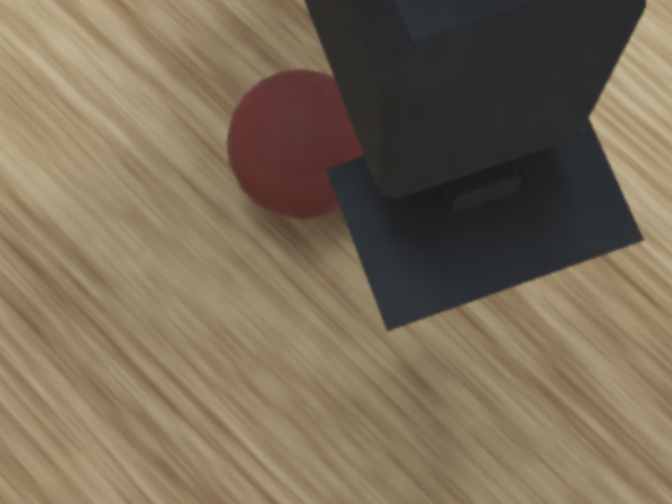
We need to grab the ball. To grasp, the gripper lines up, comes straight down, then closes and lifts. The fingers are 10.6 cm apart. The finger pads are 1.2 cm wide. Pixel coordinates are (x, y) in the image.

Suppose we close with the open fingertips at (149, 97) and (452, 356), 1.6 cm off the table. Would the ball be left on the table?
Yes
